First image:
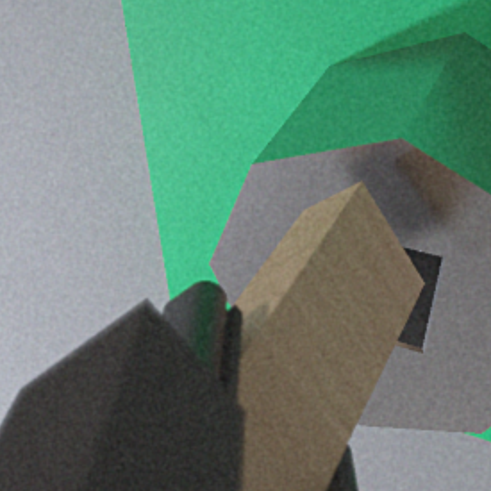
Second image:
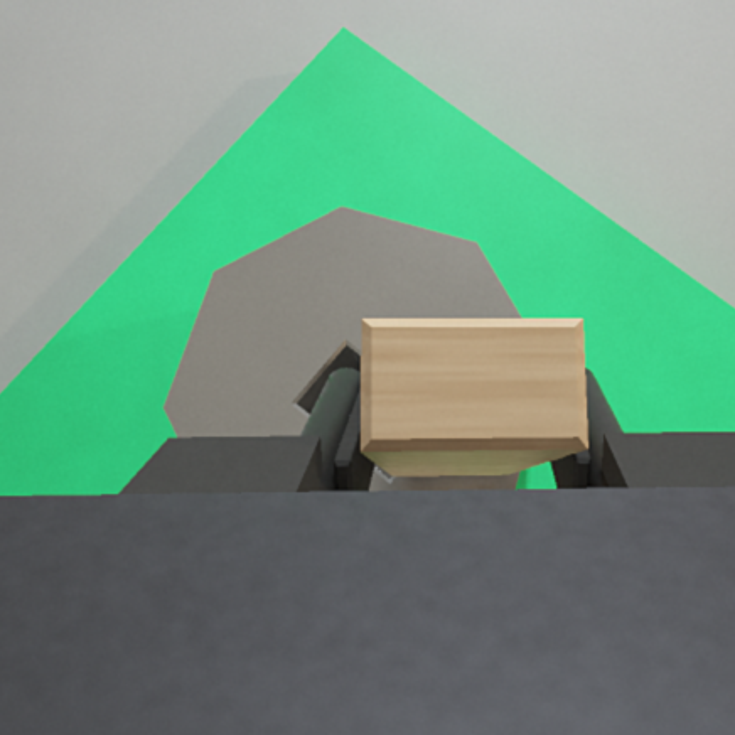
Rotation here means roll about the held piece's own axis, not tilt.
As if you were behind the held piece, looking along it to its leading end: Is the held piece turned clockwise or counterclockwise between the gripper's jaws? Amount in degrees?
0°
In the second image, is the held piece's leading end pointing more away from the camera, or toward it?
Away
